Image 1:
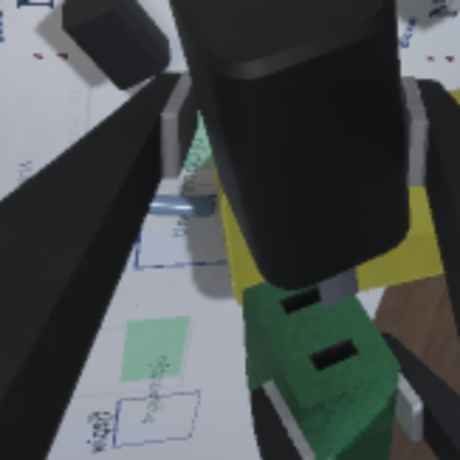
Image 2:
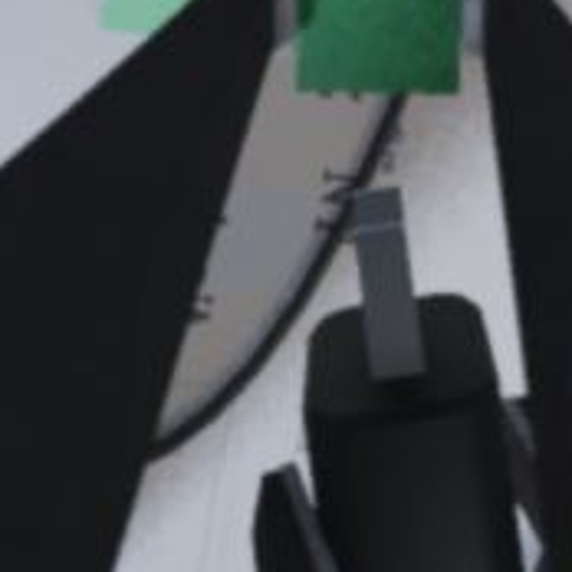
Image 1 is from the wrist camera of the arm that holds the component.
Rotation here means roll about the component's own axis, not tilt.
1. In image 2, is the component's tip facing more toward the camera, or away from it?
Toward

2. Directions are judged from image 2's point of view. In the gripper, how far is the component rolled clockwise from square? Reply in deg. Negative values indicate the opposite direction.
24

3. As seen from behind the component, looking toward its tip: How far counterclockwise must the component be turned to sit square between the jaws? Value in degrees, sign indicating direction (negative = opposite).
-24
